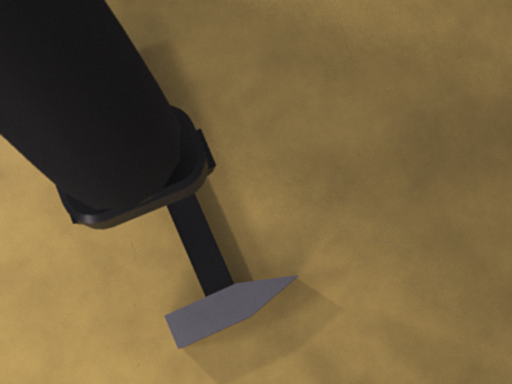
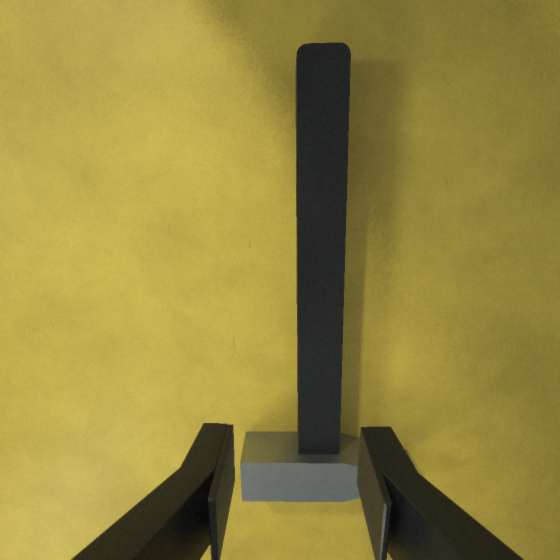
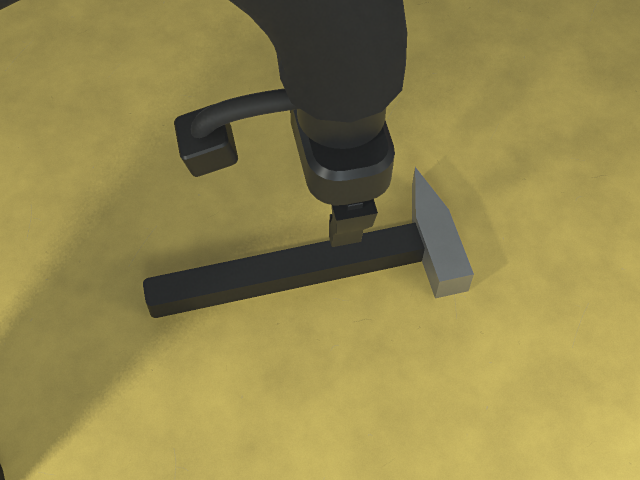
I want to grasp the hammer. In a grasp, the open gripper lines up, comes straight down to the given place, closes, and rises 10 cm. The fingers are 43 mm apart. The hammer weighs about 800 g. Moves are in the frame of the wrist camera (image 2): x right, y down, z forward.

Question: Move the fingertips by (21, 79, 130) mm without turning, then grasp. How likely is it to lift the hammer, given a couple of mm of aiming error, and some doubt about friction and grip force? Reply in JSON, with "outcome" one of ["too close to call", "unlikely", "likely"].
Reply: {"outcome": "unlikely"}

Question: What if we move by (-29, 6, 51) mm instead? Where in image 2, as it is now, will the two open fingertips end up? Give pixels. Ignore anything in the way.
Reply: (189, 412) and (275, 414)

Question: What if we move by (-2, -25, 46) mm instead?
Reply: (242, 351) and (331, 353)

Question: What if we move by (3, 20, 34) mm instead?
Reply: (250, 457) and (346, 459)

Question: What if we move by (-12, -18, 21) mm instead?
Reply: (212, 382) and (317, 384)
